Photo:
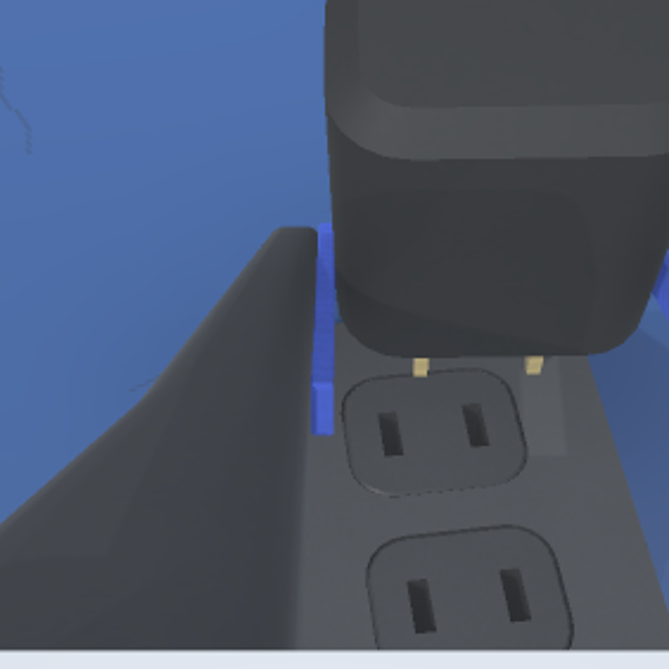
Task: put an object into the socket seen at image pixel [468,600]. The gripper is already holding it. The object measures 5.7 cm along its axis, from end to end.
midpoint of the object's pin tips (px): [474, 351]
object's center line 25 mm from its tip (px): [491, 238]
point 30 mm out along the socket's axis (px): [487, 479]
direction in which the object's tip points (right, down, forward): [0.02, 0.51, 0.86]
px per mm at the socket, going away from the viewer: 6.9
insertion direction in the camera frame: [0.00, 0.67, 0.74]
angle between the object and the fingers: 53°
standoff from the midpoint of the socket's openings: 41.2 mm
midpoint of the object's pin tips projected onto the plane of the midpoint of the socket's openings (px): [452, 533]

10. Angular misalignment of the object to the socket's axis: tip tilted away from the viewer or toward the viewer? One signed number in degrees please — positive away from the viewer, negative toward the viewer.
12

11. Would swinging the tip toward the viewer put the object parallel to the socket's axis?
yes

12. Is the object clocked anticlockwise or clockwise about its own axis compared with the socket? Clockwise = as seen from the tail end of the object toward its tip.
clockwise

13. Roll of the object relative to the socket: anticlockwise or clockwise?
clockwise

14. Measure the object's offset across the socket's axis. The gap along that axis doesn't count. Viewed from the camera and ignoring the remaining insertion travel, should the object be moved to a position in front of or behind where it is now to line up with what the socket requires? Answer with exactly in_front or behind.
in_front

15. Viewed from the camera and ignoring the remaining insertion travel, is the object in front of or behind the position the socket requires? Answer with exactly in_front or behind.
behind

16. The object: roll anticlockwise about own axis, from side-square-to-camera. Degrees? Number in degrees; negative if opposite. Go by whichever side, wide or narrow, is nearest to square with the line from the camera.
10

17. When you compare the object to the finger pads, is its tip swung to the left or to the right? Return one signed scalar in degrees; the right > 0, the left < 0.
1
